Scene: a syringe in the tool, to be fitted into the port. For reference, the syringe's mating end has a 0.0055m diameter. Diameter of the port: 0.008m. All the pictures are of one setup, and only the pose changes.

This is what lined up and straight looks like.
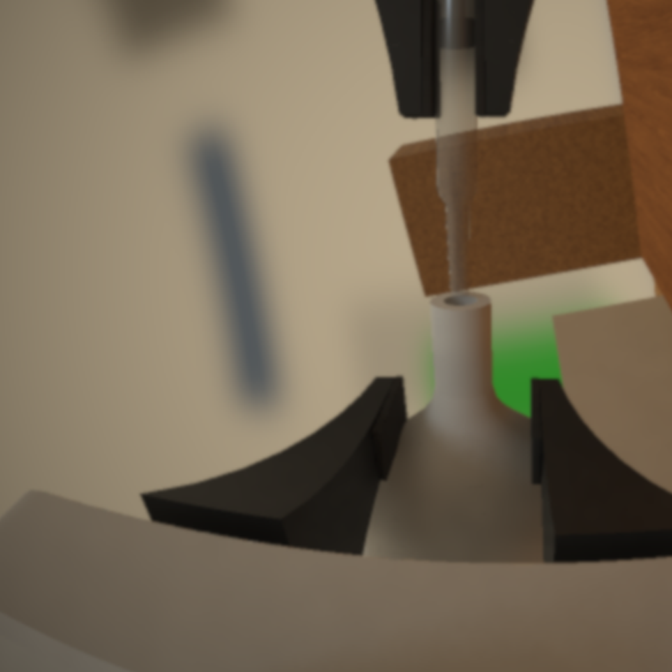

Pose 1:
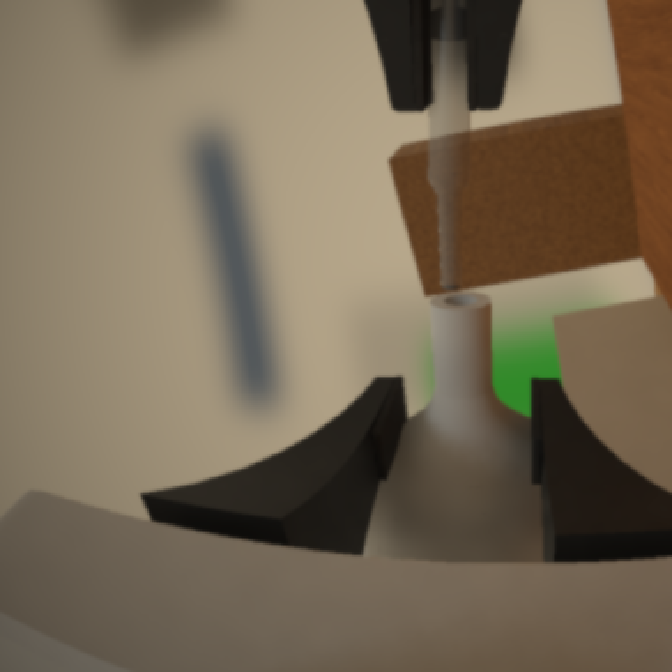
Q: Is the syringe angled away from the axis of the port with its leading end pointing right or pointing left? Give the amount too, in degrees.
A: left, 0.5°
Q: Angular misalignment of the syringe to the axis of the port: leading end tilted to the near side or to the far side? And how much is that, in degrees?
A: near side, 4.0°
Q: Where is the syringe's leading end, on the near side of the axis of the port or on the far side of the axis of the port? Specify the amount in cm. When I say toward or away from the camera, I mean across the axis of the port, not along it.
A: near side, 0.28 cm
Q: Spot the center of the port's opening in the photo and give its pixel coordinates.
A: [460, 300]
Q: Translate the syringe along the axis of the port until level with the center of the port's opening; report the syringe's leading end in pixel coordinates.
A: [452, 304]

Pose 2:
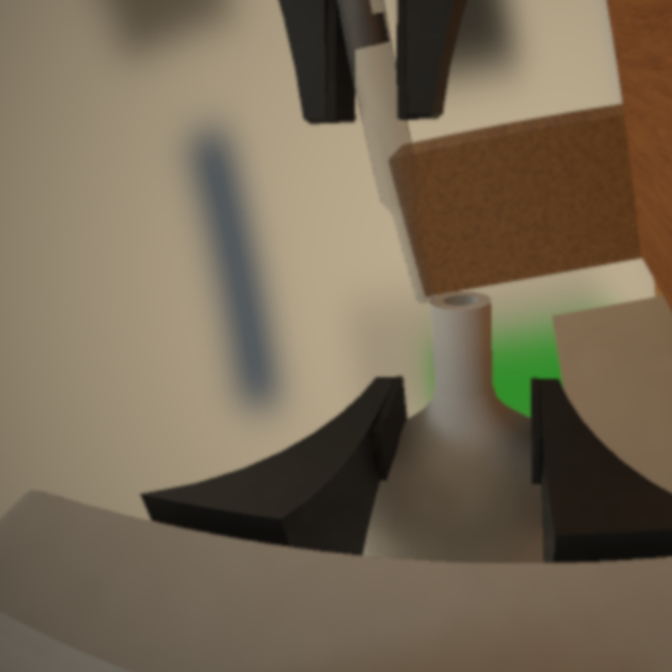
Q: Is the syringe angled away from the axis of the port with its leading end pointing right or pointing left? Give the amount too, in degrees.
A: right, 10.1°
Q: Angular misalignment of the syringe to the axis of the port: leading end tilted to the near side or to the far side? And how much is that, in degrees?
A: far side, 7.5°
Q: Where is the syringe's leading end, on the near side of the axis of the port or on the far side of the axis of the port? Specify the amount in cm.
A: near side, 0.39 cm
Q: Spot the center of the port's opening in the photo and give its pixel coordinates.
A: [460, 300]
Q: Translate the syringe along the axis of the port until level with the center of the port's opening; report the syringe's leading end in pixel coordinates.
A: [426, 307]

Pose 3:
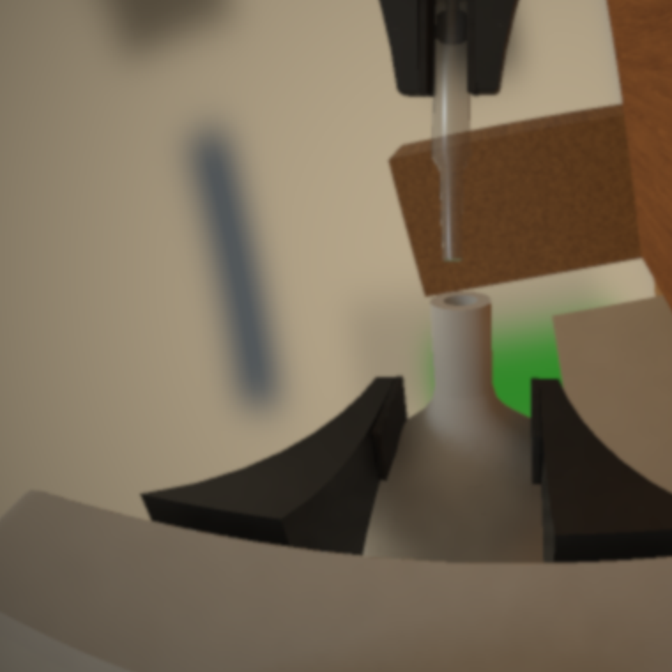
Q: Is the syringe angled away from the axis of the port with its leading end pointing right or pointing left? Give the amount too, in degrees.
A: left, 0.6°
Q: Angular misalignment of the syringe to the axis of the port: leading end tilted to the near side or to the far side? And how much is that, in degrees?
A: near side, 20.2°
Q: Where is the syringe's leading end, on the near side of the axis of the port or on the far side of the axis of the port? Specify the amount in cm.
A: near side, 0.11 cm
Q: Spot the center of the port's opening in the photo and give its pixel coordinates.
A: [460, 300]
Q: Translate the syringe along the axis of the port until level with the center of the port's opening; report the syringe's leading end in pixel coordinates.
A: [454, 301]

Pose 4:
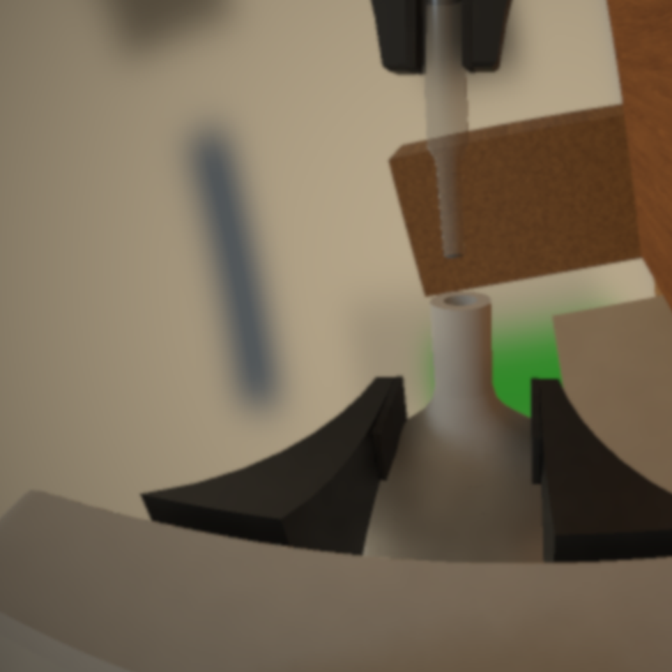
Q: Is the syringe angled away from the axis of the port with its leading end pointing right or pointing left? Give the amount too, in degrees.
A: right, 1.9°
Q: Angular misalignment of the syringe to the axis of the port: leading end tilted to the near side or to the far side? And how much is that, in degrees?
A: near side, 2.5°
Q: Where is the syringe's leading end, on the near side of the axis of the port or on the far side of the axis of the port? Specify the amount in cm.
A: near side, 0.44 cm
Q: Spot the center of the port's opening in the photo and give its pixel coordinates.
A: [460, 300]
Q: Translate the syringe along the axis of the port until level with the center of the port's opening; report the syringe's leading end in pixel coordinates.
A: [455, 306]

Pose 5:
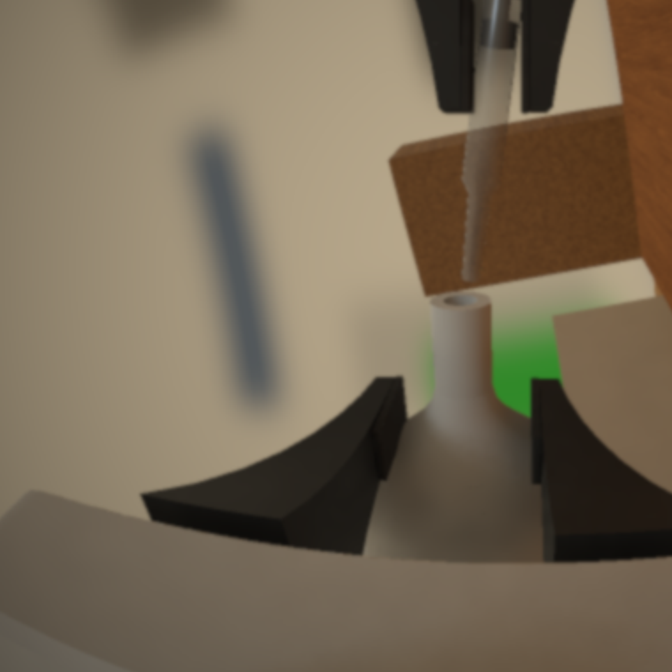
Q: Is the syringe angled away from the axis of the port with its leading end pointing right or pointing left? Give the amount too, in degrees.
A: left, 6.9°
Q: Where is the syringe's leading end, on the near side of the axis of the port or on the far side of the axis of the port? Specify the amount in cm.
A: far side, 0.79 cm
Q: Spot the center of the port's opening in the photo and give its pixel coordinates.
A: [460, 300]
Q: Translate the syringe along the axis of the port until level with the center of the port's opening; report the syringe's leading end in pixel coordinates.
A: [471, 290]

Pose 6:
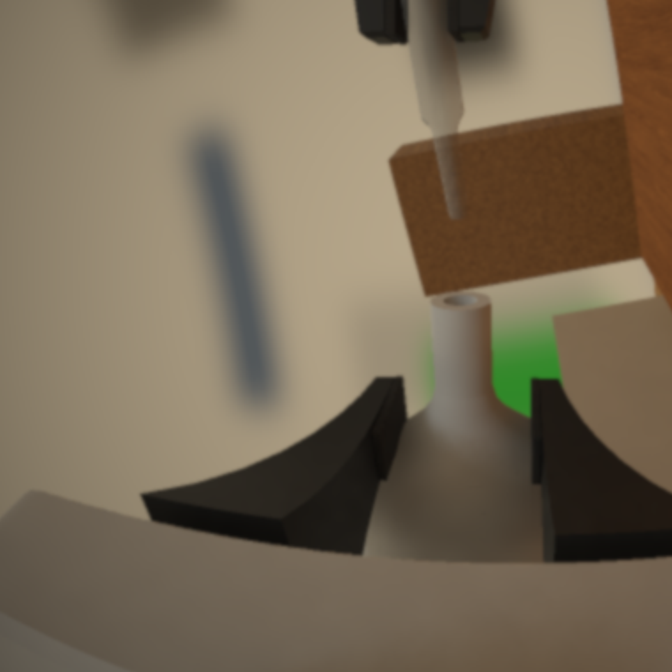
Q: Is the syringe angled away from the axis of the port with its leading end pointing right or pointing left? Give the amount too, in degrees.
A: right, 7.6°
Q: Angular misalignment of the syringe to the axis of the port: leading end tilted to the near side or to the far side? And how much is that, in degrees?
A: far side, 18.8°
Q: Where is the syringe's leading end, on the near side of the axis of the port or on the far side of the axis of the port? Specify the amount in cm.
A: far side, 0.18 cm
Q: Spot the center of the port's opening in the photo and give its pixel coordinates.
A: [460, 300]
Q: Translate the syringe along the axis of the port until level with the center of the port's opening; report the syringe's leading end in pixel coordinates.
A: [461, 297]
